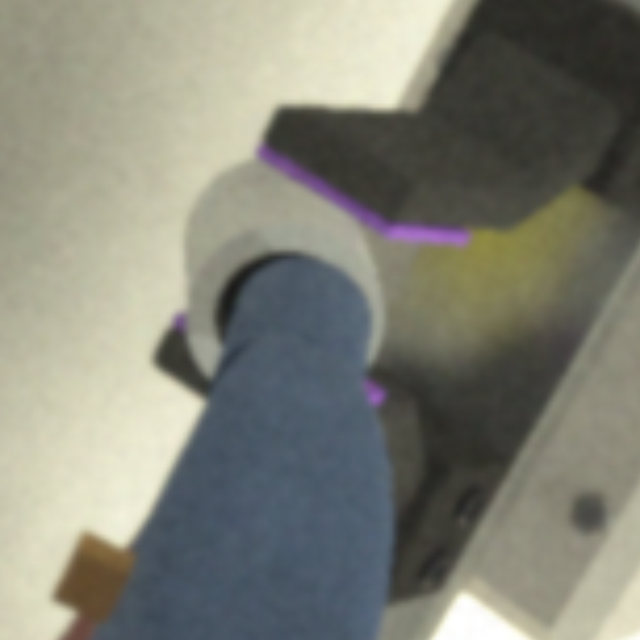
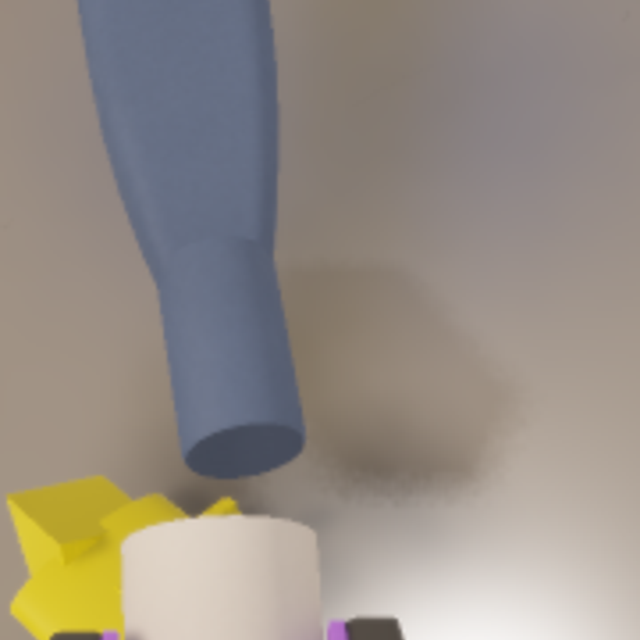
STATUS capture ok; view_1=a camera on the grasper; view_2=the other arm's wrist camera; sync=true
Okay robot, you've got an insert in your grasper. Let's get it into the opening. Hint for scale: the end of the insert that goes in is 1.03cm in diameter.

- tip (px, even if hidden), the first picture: (304, 319)
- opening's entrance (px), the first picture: (285, 318)
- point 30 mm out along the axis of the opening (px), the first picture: (308, 456)
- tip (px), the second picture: (244, 452)
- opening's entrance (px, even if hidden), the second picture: (218, 544)
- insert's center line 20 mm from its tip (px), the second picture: (210, 244)
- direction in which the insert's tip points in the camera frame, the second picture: [0.12, 0.94, -0.33]
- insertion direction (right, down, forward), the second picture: [0.03, 0.97, -0.22]
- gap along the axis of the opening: 8 mm
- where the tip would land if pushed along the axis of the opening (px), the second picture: (249, 542)
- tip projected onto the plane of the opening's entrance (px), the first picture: (298, 290)
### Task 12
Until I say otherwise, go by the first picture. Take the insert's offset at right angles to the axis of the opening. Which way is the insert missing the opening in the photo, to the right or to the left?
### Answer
It's missing it to the right.
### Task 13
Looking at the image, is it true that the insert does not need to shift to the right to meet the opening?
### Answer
Yes
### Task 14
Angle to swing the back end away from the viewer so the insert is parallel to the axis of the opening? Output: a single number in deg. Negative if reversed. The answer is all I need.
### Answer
-1
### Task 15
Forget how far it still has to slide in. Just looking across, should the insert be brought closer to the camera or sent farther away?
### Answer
farther away
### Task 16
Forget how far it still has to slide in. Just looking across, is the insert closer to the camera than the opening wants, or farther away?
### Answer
closer
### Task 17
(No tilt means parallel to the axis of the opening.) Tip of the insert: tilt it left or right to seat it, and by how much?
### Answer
Left by 8°
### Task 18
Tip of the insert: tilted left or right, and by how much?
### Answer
Right by 8°
